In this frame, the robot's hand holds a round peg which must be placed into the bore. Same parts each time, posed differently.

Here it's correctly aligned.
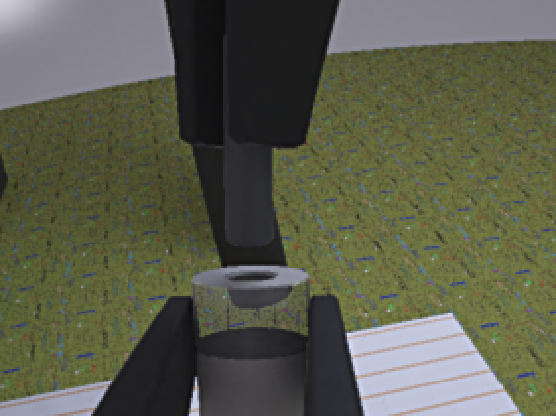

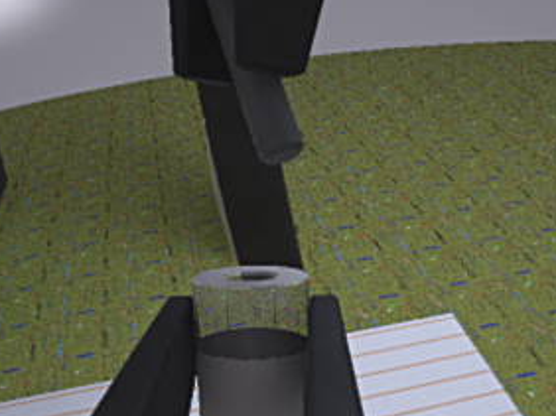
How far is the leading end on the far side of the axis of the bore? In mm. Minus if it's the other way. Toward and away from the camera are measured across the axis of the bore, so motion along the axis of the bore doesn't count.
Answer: 6.3

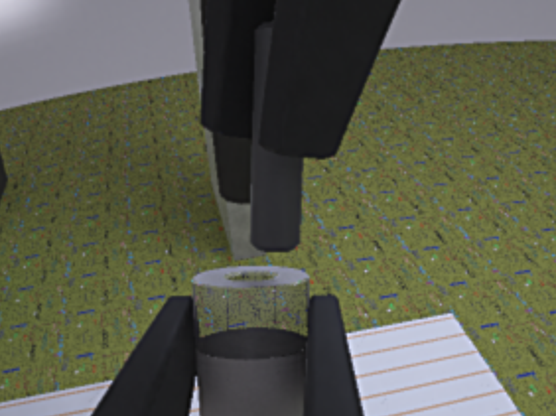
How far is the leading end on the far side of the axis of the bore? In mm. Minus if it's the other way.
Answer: -6.5

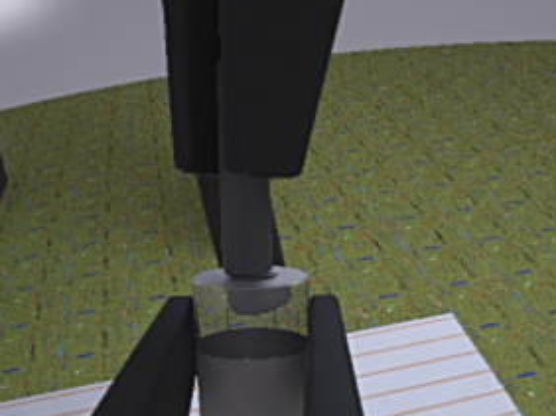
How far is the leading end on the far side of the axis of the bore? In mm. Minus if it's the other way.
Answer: -4.0

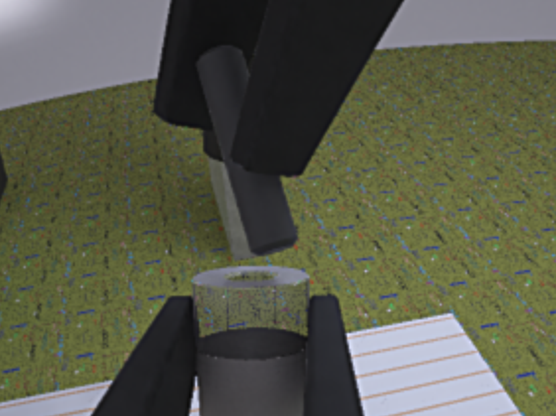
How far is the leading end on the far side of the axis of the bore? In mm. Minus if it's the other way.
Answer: -5.5
